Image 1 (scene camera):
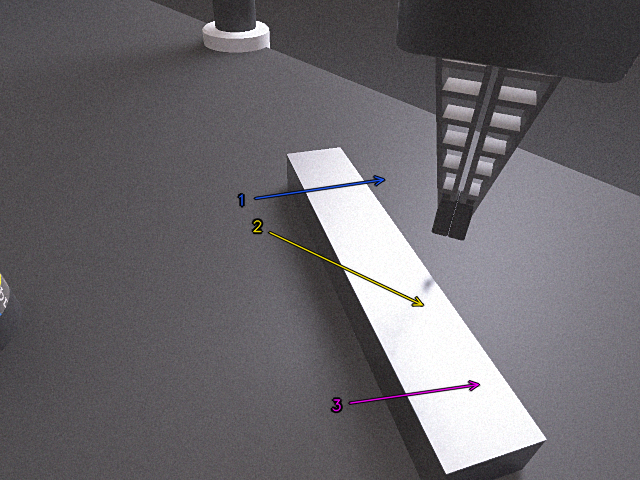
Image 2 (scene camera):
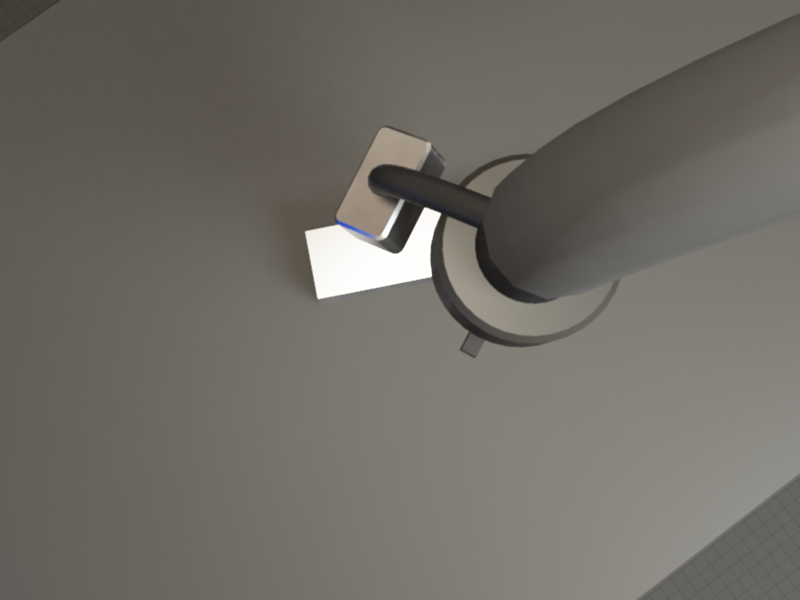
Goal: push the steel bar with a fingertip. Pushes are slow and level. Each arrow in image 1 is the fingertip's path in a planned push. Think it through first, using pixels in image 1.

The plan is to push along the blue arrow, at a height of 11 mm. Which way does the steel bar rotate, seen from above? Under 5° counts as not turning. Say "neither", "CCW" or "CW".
Center of mass: (370, 266)
Path: (255, 198) to (383, 179)
Looking along the push, its line passes 84 mm left of the center of mass.
Pushing on the left turns it clockwise.
Answer: CW
